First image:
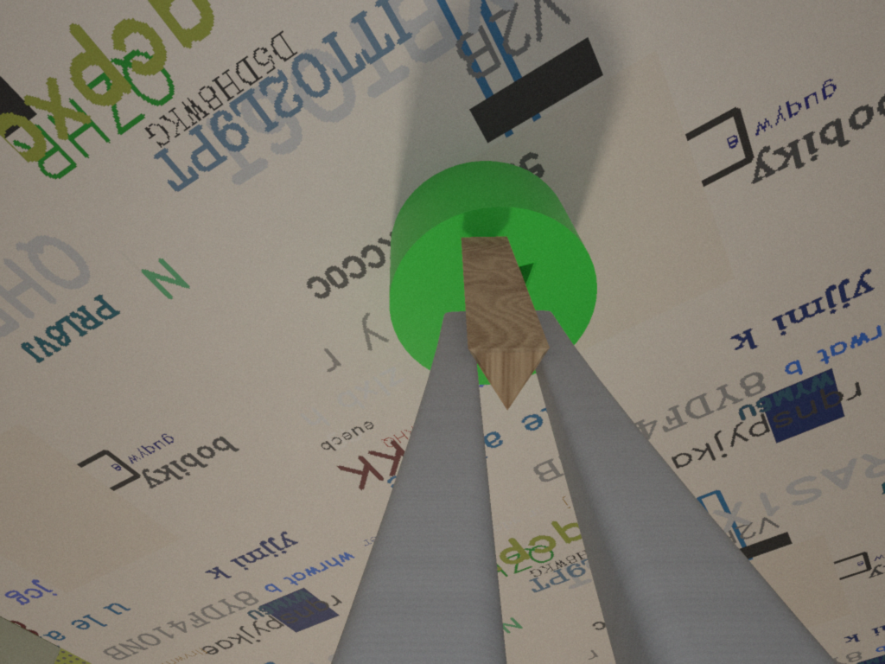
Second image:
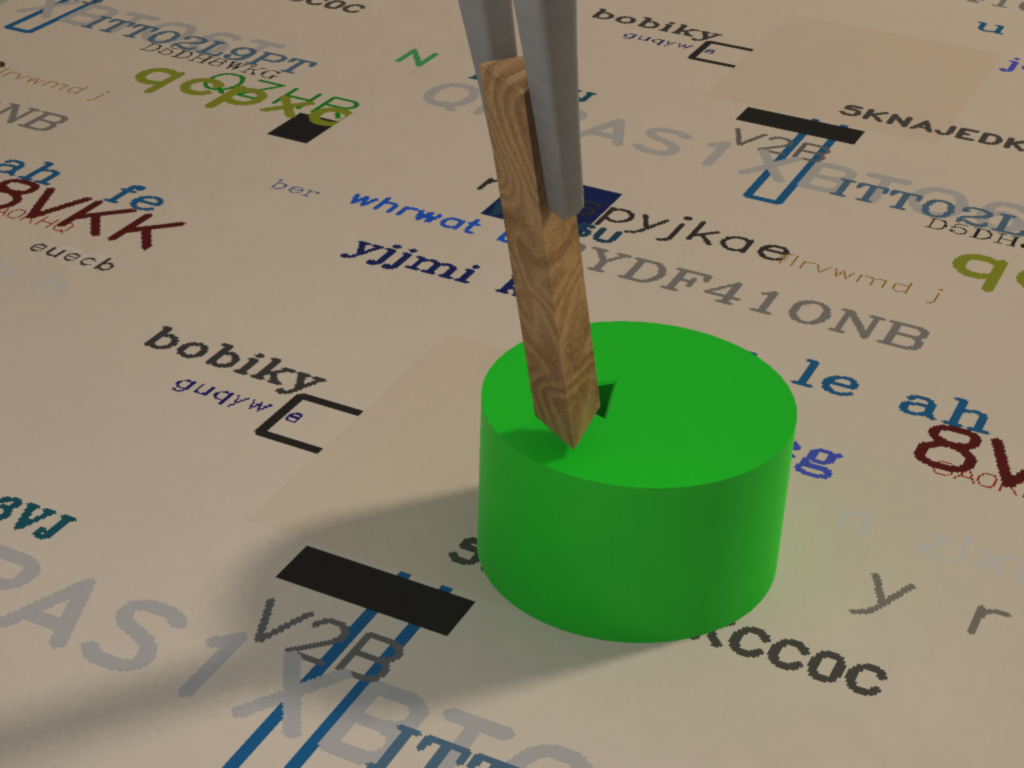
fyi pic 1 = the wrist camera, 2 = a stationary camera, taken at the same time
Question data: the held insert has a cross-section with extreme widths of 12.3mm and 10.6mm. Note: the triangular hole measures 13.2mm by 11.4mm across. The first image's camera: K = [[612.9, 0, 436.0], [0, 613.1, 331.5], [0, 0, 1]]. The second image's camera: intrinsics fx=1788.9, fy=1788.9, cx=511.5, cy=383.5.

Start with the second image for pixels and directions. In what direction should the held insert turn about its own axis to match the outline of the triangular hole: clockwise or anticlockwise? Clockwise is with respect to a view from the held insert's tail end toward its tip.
anticlockwise
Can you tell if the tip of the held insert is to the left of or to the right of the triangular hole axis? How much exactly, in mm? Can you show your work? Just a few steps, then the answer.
Tip at (570, 425), triangular hole at (589, 395)
Gap along the axis ≈ 2.1 mm
Pushed straight in, it lands at (569, 435)
Its miss has a component of 17.7 px to the left
Scale that way ≈ 5.3 px/mm
Offset = 17.7 / 5.3 = 3.3 mm
=> 3.3 mm left
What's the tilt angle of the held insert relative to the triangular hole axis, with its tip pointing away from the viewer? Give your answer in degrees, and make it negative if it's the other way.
12
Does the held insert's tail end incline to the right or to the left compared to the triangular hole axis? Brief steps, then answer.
Tip at (570, 425)
50 mm back along its center line: (539, 209)
If it were straight, that would be at (584, 178)
The difference has a component of 42.4 px to the left
At about 5.95 px/mm, that's 42.4 / 5.95 = 7.1 mm
Its tail end leans asin(7.1 / 50) = 8° that way, so its tip points to the right
=> left
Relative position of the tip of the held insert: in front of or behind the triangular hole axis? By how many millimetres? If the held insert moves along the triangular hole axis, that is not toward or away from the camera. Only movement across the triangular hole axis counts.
14.3 mm in front
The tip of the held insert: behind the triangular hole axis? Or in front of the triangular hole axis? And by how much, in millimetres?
14.3 mm in front
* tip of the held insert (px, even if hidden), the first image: (483, 249)
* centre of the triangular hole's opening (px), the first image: (514, 281)
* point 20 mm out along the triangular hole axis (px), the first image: (526, 320)
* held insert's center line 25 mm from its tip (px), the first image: (489, 275)
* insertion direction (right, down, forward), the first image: [-0.05, -0.57, 0.82]
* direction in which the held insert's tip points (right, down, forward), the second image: [0.12, 0.73, 0.67]
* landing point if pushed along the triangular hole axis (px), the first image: (483, 245)
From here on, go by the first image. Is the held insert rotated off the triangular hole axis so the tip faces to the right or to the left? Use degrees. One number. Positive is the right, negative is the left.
0
